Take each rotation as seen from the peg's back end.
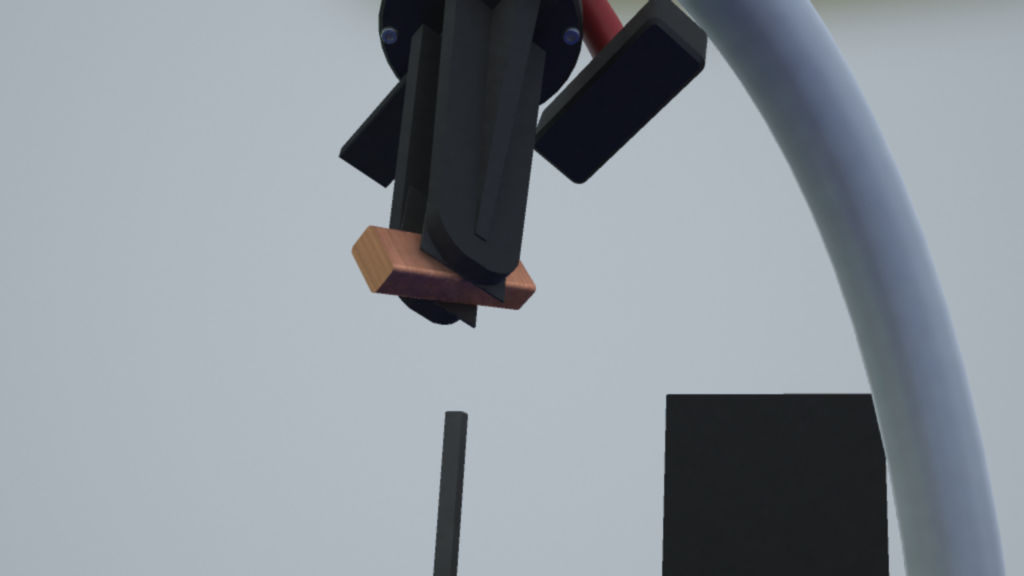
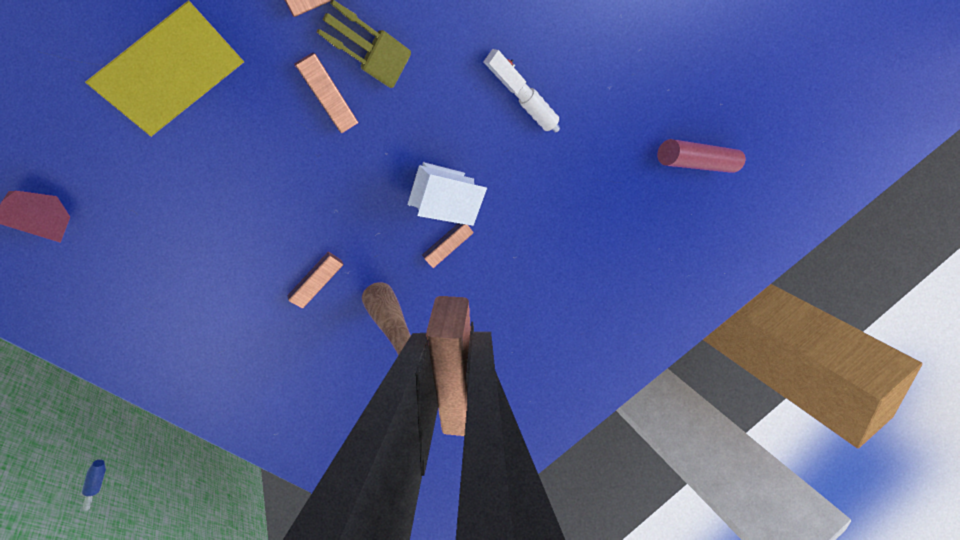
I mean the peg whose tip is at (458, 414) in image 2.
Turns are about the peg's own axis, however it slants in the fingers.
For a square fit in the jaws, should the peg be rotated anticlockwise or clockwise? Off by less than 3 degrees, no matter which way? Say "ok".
anticlockwise
